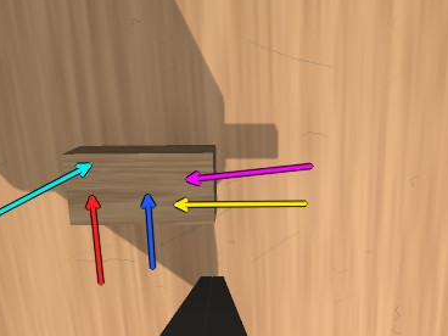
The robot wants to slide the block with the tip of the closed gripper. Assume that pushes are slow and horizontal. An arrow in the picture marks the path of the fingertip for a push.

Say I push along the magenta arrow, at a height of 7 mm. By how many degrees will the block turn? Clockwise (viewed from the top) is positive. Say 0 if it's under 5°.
0
